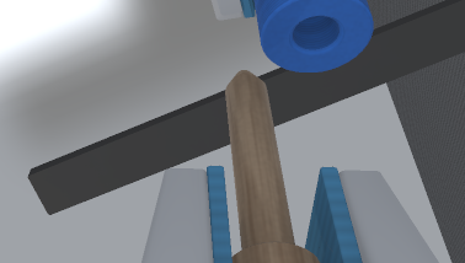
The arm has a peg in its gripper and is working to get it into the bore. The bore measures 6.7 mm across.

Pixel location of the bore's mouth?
(316,36)
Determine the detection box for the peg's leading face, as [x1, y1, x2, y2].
[235, 69, 252, 82]
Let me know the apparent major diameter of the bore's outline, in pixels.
48 px
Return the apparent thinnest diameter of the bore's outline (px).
33 px
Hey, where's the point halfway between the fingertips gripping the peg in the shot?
(264,217)
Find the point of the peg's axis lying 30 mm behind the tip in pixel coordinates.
(266,236)
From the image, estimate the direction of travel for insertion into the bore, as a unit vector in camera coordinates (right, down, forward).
[0.02, -0.70, 0.71]
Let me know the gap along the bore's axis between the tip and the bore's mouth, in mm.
2.1 mm
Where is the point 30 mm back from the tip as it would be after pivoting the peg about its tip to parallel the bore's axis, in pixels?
(266,257)
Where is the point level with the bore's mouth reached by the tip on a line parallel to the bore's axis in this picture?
(242,66)
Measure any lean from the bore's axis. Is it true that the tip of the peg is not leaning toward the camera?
Yes
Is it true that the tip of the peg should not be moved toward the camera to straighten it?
No
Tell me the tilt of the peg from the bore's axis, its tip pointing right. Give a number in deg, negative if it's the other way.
-1.2
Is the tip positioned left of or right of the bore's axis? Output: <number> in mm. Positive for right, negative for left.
-11.4
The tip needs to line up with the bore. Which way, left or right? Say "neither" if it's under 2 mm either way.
Right
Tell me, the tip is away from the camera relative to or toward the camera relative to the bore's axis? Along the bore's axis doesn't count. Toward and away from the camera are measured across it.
Away
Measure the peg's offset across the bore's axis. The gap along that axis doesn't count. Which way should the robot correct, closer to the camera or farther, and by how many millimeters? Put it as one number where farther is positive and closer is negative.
-3.7 mm
